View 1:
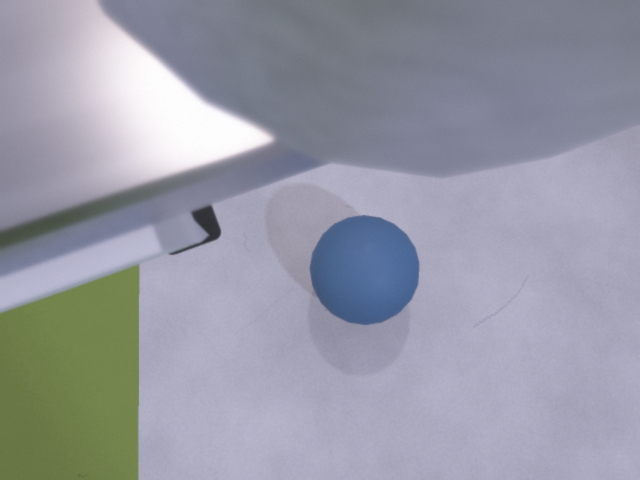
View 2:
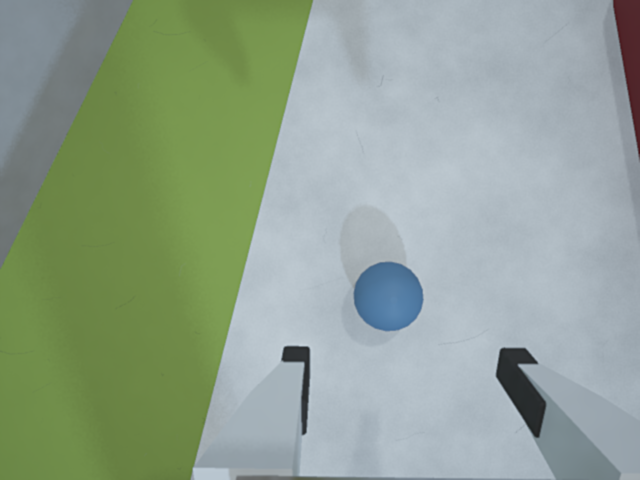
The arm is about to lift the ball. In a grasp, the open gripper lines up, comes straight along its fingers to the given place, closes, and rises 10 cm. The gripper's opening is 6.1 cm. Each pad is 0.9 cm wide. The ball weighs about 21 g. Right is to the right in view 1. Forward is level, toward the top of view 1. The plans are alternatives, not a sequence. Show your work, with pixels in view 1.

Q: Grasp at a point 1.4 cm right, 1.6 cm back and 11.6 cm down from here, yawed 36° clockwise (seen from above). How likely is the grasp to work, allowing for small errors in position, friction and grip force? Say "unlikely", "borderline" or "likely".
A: Open fingertips: [305, 338] and [463, 377]
Their height above the table: 0.5 cm
Way in: clear.
Between the pads: nothing. They close 0.6 cm to the side of it.
Answer: unlikely

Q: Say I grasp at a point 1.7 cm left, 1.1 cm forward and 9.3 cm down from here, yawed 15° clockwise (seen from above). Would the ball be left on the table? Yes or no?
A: Open fingertips: [217, 279] and [386, 260]
Their height above the table: 2.8 cm
Way in: a finger hits the ball at [396, 270].
Answer: Yes
